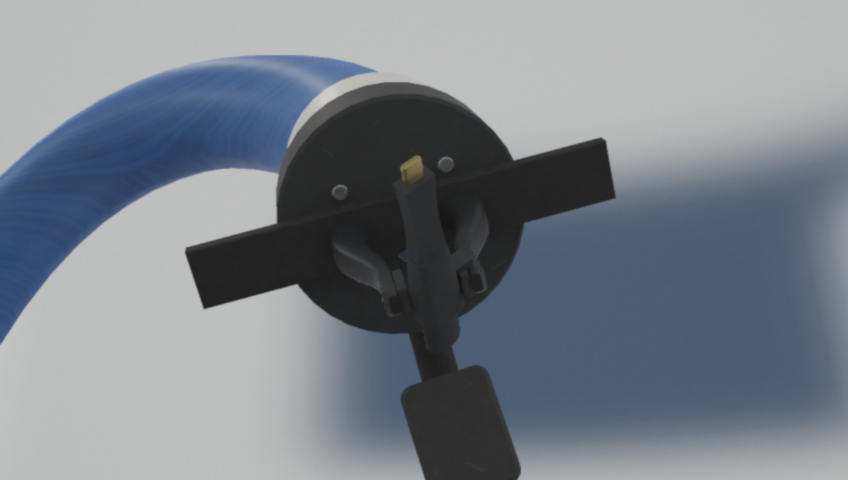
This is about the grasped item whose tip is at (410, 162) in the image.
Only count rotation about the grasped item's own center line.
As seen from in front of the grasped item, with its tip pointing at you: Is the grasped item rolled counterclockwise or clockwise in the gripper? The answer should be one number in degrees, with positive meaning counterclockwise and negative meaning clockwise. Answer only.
25.3
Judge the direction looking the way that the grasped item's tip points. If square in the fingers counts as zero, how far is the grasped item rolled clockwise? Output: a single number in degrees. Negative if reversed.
25.3
